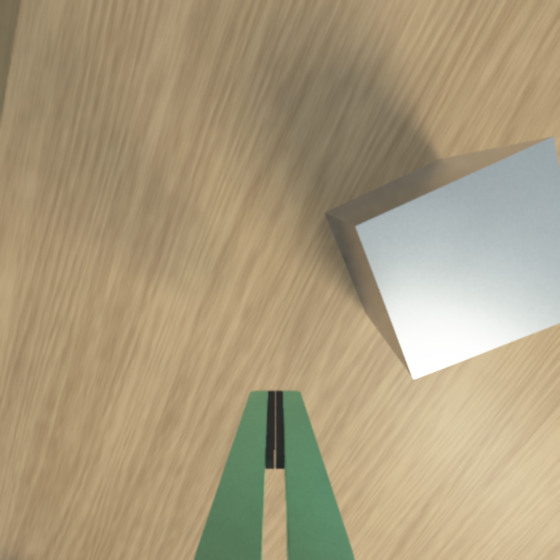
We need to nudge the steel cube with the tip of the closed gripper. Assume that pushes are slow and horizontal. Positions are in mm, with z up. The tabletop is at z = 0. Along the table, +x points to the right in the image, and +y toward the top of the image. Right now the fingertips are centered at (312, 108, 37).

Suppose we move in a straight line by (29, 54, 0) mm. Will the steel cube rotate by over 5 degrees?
Yes
